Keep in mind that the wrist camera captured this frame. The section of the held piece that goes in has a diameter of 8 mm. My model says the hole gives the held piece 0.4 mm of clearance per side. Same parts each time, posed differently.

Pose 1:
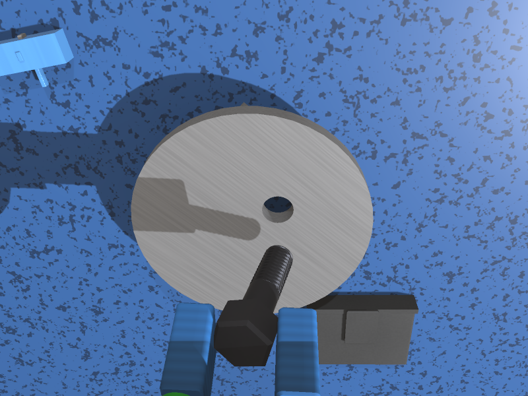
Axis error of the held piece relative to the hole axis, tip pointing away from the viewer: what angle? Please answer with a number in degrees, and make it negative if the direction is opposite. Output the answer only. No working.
4
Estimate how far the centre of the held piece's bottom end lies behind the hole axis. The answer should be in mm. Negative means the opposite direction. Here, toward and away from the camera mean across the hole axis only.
8.9
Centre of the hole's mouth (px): (277, 209)

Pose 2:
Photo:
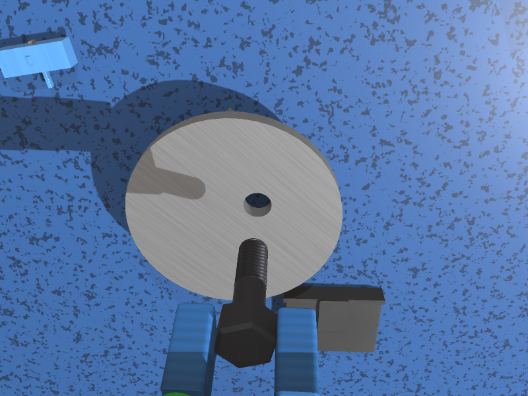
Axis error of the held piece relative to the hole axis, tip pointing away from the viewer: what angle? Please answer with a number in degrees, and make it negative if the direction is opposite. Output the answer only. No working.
0
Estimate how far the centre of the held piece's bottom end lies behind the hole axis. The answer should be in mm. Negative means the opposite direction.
0.0
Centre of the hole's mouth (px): (257, 205)

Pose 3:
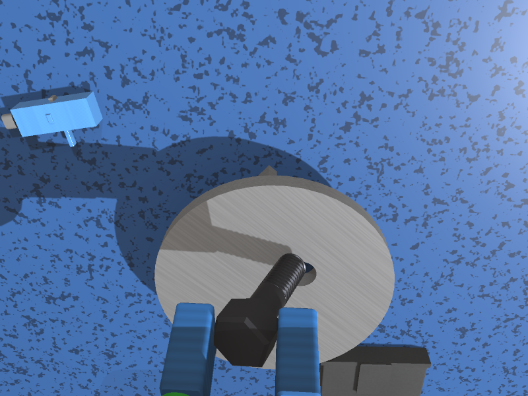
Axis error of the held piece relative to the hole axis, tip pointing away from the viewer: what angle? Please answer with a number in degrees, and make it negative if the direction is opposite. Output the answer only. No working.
9
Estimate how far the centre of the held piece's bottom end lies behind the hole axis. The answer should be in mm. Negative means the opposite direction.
-5.4
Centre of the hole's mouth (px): (300, 274)

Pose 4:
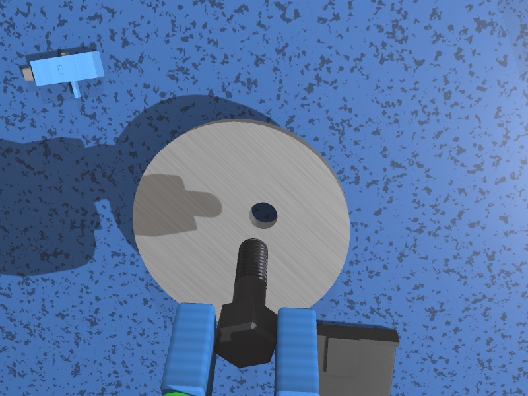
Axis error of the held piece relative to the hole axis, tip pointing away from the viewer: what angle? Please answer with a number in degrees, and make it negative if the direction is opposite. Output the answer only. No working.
-10
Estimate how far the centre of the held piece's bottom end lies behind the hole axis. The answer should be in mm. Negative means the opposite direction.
2.2
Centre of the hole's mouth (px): (263, 215)

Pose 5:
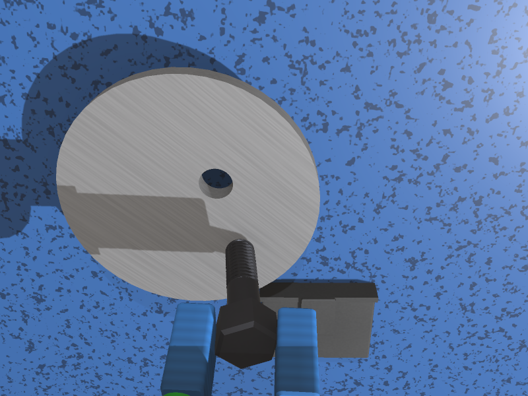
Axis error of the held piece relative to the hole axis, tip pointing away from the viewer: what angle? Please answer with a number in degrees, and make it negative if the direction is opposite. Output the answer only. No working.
2
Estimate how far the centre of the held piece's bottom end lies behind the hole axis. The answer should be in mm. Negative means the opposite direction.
17.8
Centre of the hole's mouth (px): (215, 183)

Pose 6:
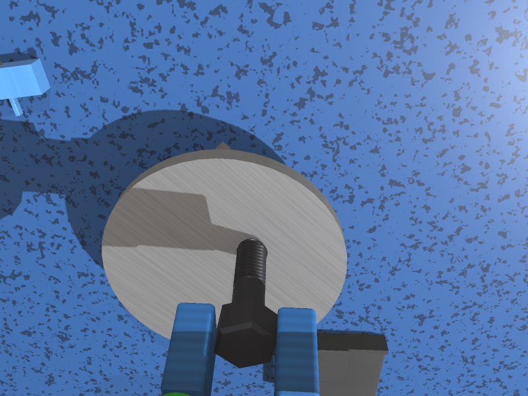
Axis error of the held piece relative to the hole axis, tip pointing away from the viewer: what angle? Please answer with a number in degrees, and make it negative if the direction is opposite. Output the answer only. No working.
0
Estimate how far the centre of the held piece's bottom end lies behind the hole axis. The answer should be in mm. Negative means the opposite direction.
-1.9
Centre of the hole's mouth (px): (251, 252)
